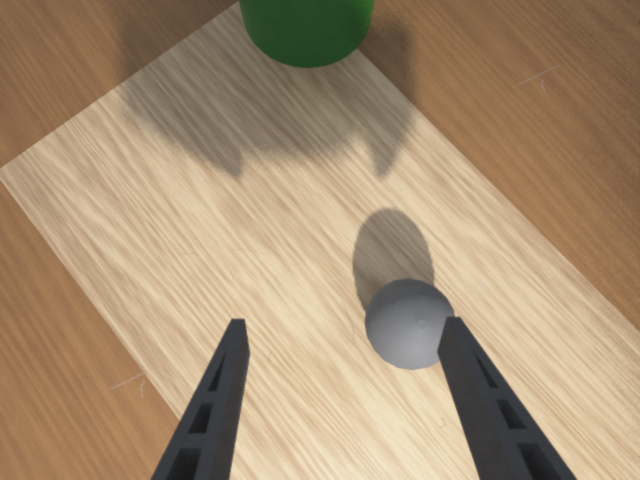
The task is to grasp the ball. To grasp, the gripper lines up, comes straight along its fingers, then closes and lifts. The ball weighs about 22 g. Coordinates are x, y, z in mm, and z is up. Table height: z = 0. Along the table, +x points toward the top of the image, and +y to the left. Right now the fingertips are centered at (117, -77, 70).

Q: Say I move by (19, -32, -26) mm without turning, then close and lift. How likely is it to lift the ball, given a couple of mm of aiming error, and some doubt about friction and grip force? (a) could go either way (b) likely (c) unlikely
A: c

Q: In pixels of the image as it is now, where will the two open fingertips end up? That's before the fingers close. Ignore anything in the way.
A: (340, 284) and (495, 283)

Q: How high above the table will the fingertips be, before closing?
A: 44 mm
